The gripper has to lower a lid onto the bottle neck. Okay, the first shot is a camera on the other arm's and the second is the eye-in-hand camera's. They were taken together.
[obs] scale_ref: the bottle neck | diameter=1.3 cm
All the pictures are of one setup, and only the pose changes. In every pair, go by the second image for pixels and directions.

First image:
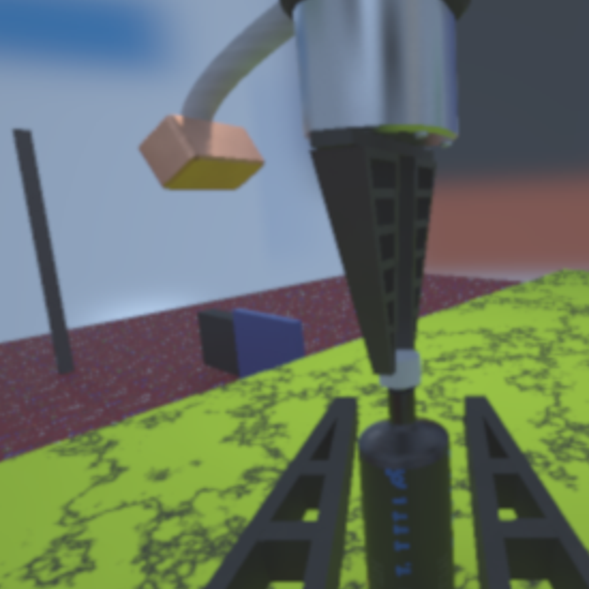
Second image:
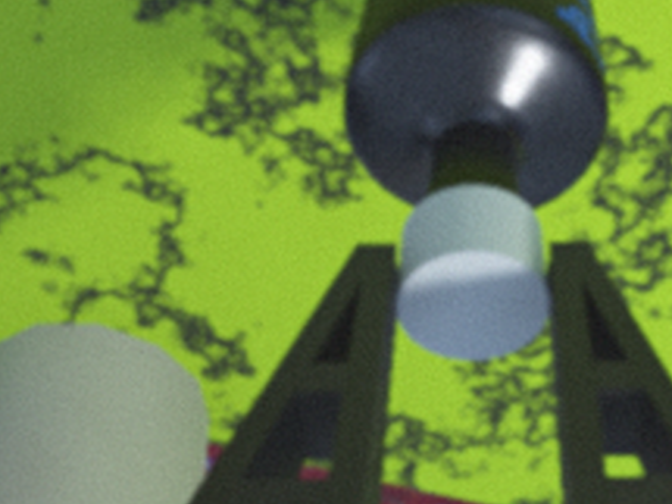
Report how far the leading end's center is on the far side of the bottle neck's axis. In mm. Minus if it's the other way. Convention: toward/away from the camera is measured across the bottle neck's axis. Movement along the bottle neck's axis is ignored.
0
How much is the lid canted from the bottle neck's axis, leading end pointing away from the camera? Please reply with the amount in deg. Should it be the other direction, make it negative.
0.2
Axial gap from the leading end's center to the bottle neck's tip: 3 mm

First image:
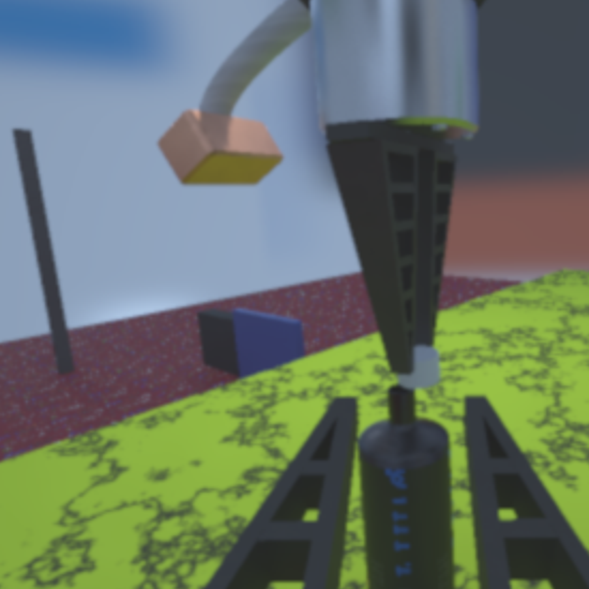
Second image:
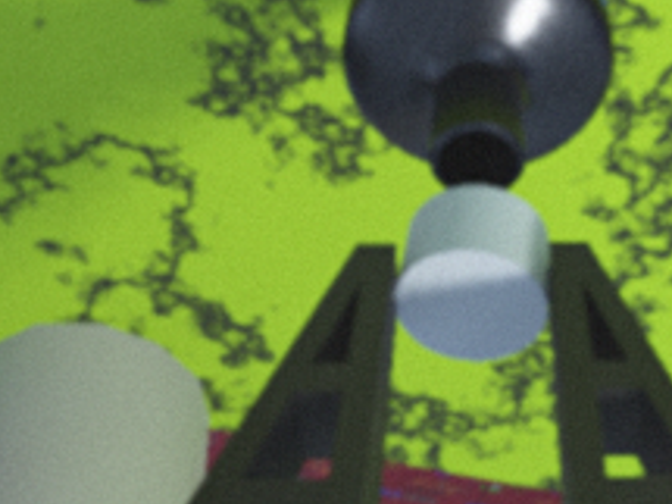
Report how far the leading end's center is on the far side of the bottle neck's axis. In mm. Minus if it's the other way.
9
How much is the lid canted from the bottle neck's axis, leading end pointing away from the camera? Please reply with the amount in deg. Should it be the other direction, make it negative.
1.0
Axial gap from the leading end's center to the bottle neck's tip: 5 mm

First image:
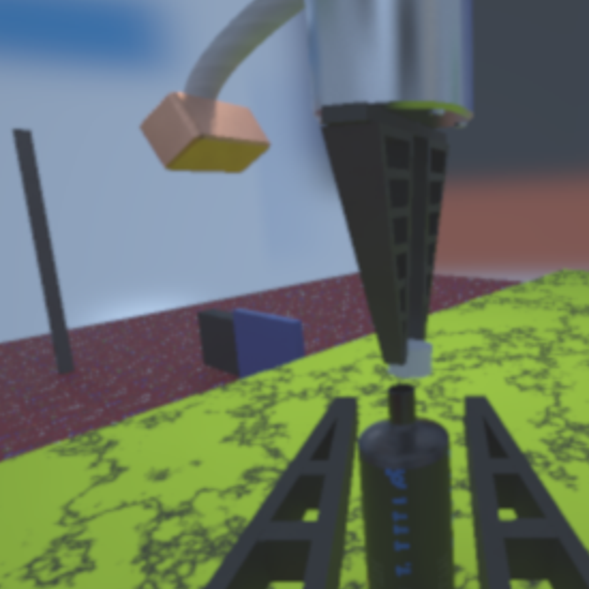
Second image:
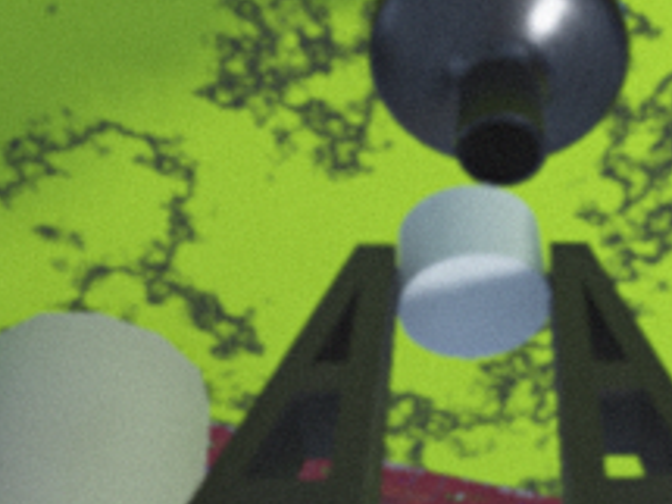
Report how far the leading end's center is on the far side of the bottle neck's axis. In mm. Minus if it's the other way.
6
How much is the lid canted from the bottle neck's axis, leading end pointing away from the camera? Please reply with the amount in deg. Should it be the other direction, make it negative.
-3.0
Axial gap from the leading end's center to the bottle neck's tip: 10 mm
